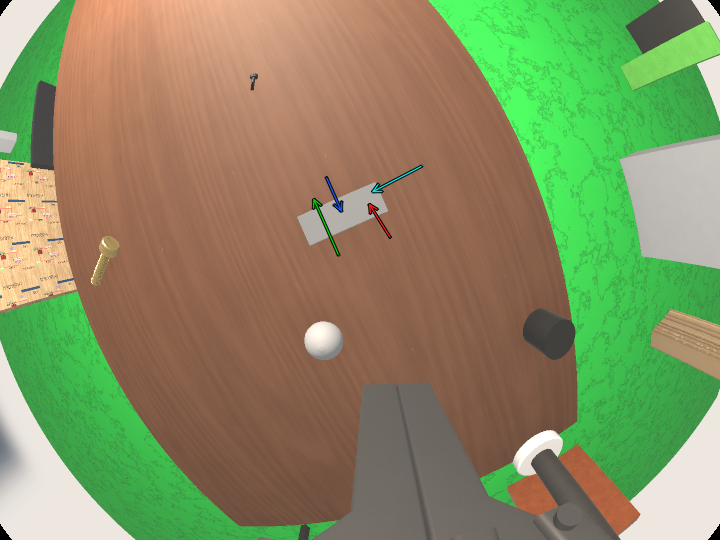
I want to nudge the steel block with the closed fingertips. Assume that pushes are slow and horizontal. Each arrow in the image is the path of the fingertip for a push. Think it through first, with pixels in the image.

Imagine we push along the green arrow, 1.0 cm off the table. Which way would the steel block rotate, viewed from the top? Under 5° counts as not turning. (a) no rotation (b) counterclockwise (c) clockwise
Center of mass: (342, 214)
Path: (338, 254) to (314, 199)
Looking along the push, its line passes 2.0 cm left of the center of mass.
Pushing on the left turns it clockwise.
Answer: c
